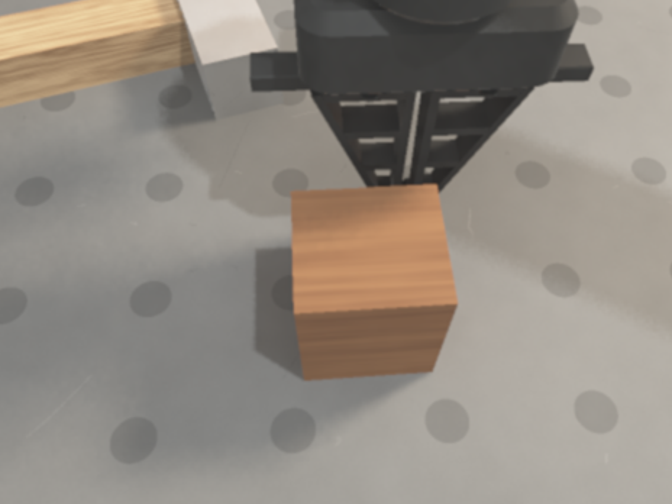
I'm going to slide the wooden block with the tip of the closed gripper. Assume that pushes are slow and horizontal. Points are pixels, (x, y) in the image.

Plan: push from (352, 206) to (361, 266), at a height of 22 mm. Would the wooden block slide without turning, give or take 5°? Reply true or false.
true
